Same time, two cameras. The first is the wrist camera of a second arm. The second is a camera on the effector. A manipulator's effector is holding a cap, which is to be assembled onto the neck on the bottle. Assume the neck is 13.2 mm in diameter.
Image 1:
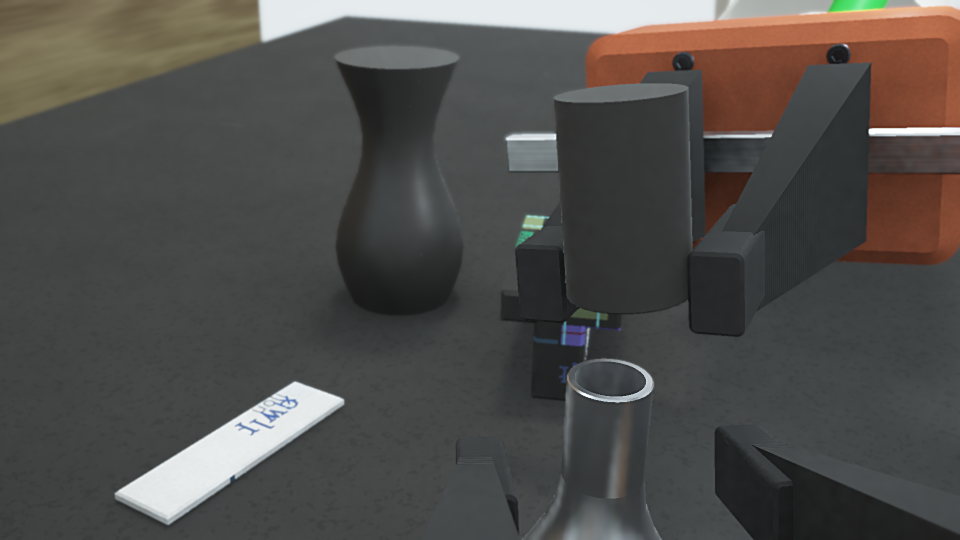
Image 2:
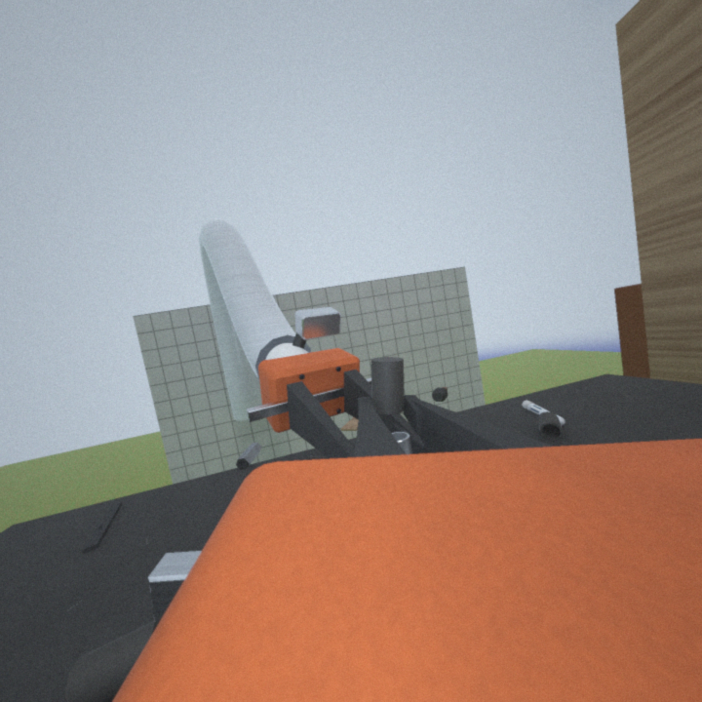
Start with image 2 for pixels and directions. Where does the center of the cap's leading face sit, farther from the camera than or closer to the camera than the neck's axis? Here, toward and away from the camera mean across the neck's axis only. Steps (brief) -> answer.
Image 2: bottom at [388, 409], neck at [397, 436]
Image 1: bottom at [629, 293], neck at [610, 378]
Let g be the gap along the axis, d the offset away from image 2's camera, and s the offset to the right in image 2
s ≈ -2.7 mm
In image 2 it looks 14.9 mm out along the axis: 0.92 g + 0.39 d = 14.9
In image 1 it looks 12.3 mm out along the axis: 0.88 g - 0.44 d + 0.2 s = 12.3
Solving: g = 15.5 mm, d = 1.7 mm
Answer: Farther

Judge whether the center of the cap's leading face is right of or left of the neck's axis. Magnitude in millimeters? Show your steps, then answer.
Bottom at [388, 409], neck at [397, 436]
Gap along the axis ≈ 15.5 mm
Pushed straight on, it lands at [392, 435]
Its miss has a component of 4.8 px left
Scale that way ≈ 1.79 px/mm
Offset = 4.8 / 1.79 = 2.7 mm
Answer: Left, 2.7 mm

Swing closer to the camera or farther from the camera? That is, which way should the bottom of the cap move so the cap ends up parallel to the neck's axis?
Closer
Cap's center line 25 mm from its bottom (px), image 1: [621, 119]
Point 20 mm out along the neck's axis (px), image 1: [620, 256]
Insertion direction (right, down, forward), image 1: [-0.02, 0.92, 0.39]
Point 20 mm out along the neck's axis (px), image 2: [391, 401]
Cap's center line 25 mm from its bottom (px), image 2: [387, 365]
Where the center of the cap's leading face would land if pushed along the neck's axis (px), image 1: [621, 388]

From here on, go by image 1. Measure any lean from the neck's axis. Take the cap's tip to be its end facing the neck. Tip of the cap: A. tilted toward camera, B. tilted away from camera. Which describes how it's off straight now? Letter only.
A

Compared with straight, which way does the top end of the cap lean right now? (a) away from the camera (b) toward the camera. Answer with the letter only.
a
